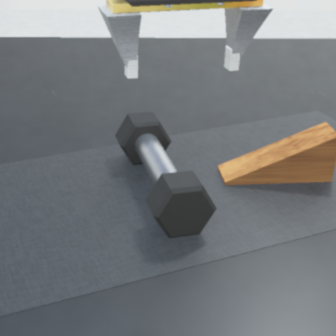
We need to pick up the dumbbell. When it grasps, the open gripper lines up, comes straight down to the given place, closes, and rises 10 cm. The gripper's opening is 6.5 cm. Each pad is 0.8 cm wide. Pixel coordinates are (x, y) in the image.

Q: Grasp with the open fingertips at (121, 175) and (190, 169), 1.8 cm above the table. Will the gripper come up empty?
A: No.
